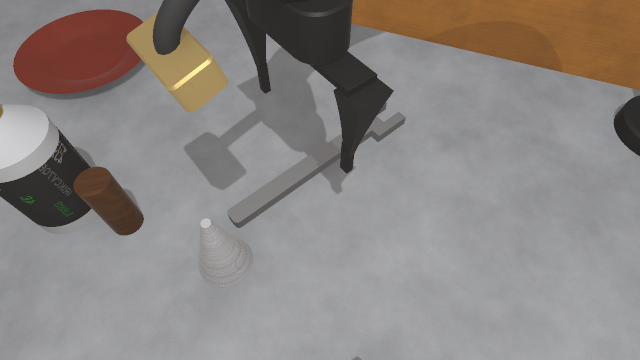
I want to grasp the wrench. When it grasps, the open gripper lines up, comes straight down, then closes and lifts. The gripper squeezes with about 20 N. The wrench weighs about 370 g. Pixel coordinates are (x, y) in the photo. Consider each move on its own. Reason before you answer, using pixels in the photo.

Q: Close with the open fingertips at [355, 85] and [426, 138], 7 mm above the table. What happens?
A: Way in: clear.
The fingers overlap it by 3 mm from their tips.
Width at the pads: 39 mm
Once gripped, the pads press on it head-on.
Weight: about 370 g
Center of mass: [326, 155], 94 mm horizontally from the middle of where it's gripped
That's more twist than the pads can resist.
Answer: It swings in the fingers, since they grip too far from its center of mass.

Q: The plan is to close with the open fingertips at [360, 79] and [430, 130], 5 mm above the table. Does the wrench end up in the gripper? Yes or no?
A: Way in: clear.
Between the pads: nothing. They close 7 mm to the side of it.
Answer: No

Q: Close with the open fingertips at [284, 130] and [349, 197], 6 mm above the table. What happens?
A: Way in: clear.
The fingers overlap it by 5 mm from their tips.
Width at the pads: 17 mm
Once gripped, the pads press on it head-on.
Weight: about 370 g
Center of mass: [326, 155], 15 mm horizontally from the middle of where it's gripped
The pads can hold that.
Answer: It's held firmly, and lifts cleanly.

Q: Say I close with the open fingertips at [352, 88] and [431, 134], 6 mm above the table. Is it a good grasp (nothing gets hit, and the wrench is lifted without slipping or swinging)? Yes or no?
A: Way in: clear.
The fingers overlap it by 5 mm from their tips.
Width at the pads: 39 mm
Once gripped, the pads press on it head-on.
Weight: about 370 g
Center of mass: [326, 155], 97 mm horizontally from the middle of where it's gripped
That's more twist than the pads can resist.
Answer: No

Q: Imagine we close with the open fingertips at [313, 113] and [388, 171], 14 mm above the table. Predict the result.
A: Way in: clear.
Between the pads: nothing. They close 3 mm short of it.
Answer: The fingers miss it, and close on air.
